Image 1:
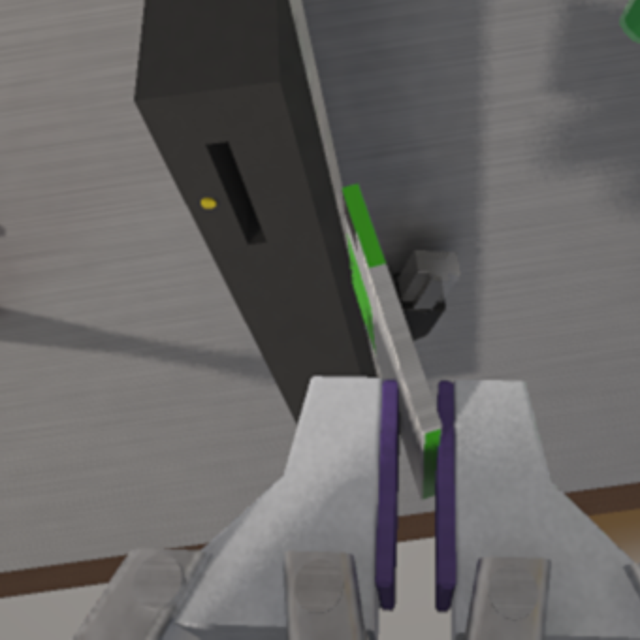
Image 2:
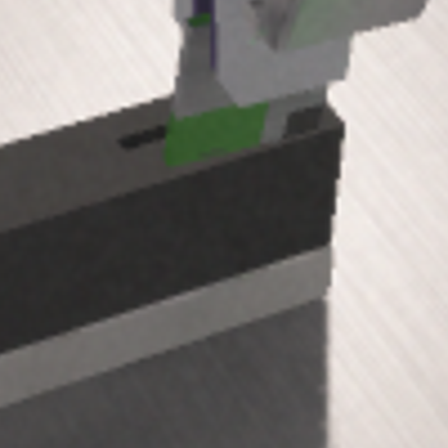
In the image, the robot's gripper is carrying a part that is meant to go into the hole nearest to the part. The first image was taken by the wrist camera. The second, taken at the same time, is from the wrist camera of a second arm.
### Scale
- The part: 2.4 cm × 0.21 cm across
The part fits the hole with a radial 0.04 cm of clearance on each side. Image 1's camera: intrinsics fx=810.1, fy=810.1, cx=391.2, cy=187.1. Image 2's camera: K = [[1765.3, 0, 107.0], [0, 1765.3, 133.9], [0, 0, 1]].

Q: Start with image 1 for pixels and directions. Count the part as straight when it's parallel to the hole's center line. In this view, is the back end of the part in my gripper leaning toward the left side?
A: No

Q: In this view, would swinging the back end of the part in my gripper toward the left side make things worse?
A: No

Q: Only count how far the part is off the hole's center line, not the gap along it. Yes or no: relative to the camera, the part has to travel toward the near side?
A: No

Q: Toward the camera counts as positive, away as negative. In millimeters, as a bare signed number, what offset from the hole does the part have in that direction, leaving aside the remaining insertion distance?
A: 2.5

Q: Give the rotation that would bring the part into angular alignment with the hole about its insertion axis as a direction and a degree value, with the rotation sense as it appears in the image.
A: anticlockwise 3 deg

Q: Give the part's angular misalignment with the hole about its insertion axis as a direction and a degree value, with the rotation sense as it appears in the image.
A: clockwise 3 deg

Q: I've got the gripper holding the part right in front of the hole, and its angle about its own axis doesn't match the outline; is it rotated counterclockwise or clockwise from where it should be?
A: It's rotated 3° clockwise from where it should be.

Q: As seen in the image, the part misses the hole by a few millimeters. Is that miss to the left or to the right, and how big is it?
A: To the right, 15.6 mm

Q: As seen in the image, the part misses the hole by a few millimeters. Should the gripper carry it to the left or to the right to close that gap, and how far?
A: To the left, 15.6 mm

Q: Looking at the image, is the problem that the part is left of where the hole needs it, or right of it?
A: It's right of it.
